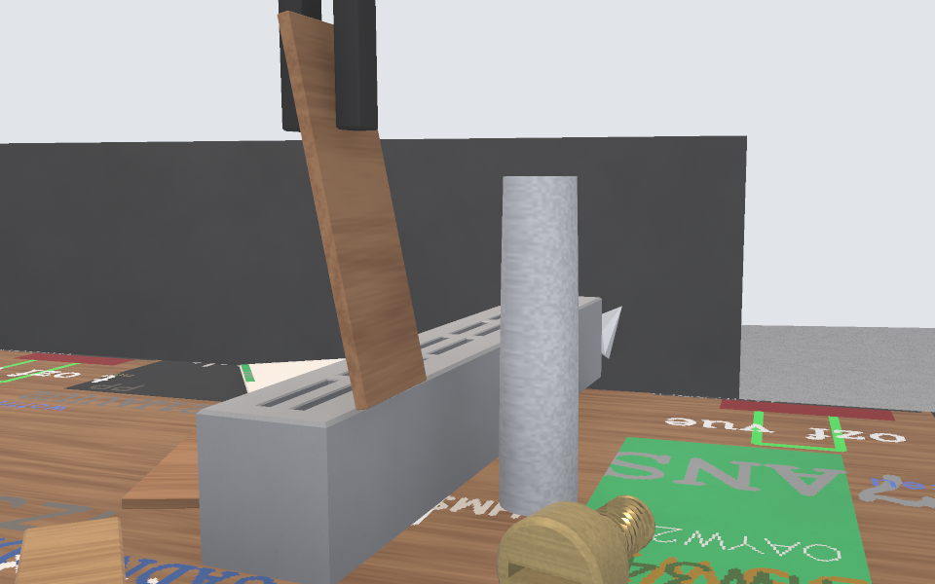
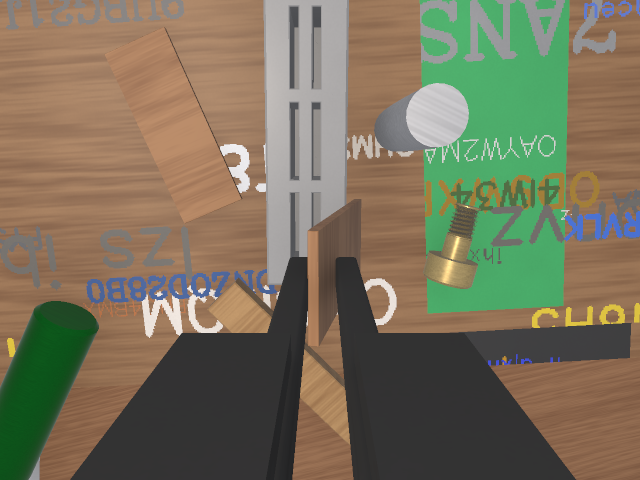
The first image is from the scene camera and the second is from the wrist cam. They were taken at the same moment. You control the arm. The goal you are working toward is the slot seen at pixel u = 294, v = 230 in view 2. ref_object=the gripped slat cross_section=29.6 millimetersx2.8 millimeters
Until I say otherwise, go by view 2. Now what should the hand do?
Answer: Tilt the gripped slat's tail end 11 degrees right, pivoting on its leading end. Move the gripped slat 25.4 mm left and 2.0 mm up in the image. Then push it straight in.
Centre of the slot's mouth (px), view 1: (300, 391)
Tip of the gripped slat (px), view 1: (393, 394)
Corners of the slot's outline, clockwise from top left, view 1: (257, 405), (327, 378), (339, 379), (269, 406)
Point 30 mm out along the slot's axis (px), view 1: (297, 264)
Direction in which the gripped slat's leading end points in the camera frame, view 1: [0.19, 0.98, 0.04]
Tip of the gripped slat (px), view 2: (357, 235)
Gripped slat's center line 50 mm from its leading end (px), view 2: (336, 261)
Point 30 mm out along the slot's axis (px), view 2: (290, 242)
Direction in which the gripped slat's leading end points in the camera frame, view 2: [0.20, -0.17, 0.96]
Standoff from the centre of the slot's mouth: 1.9 mm
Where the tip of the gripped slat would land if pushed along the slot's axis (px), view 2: (357, 234)
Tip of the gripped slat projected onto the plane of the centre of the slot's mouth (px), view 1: (394, 402)

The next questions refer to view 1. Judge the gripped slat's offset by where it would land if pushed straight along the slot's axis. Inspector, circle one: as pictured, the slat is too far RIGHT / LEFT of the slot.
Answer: Right
